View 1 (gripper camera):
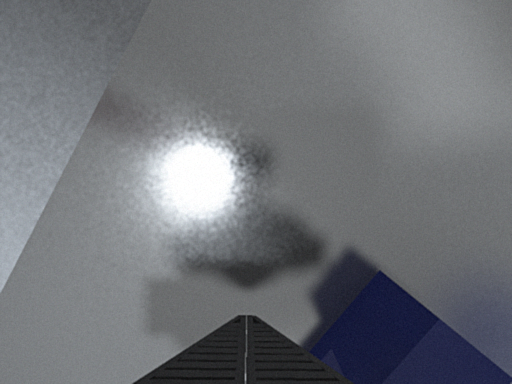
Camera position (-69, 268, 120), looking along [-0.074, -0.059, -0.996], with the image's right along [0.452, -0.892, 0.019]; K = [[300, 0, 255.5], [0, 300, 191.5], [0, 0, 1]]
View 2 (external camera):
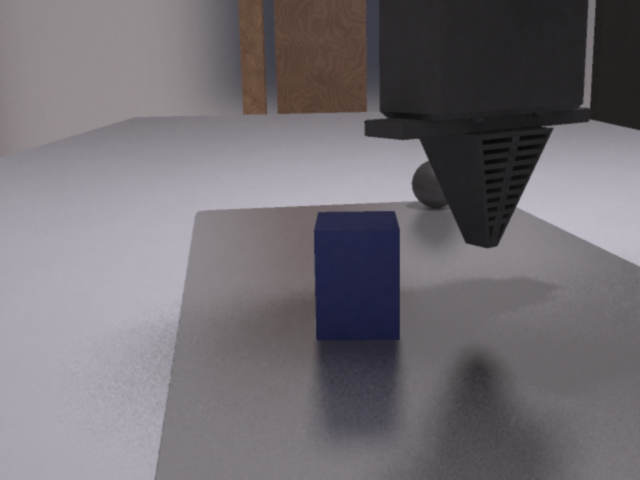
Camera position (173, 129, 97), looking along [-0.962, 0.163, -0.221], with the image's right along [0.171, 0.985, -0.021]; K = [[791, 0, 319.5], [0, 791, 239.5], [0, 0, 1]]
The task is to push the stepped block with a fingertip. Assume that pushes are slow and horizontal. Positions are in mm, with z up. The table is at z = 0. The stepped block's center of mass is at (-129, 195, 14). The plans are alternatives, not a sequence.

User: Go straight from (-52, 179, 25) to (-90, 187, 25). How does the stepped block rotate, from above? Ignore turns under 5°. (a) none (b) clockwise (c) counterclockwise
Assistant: a

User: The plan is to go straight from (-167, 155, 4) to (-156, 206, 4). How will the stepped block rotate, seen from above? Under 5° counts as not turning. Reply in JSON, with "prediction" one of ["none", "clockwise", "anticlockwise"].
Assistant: {"prediction": "clockwise"}

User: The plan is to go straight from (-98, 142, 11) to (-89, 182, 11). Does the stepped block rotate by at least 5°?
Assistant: Yes

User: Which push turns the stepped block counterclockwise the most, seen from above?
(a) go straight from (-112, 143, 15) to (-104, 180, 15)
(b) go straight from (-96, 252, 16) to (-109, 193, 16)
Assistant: (a)

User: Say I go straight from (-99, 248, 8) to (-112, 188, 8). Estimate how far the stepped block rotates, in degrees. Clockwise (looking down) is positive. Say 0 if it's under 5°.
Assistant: 29

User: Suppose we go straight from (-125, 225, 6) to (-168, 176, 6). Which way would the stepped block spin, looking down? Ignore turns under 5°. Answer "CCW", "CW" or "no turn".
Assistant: CCW

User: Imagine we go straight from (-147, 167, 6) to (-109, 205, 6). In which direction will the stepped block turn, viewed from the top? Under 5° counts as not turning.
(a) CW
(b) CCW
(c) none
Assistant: b

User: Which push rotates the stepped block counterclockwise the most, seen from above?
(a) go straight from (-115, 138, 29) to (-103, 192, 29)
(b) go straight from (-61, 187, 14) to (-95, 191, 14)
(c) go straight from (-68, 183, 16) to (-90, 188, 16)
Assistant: (a)

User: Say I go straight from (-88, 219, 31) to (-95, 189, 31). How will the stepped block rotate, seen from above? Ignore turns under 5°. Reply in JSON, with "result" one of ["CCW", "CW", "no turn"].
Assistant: {"result": "CW"}

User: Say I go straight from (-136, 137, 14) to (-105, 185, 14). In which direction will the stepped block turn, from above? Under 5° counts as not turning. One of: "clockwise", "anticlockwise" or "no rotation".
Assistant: anticlockwise
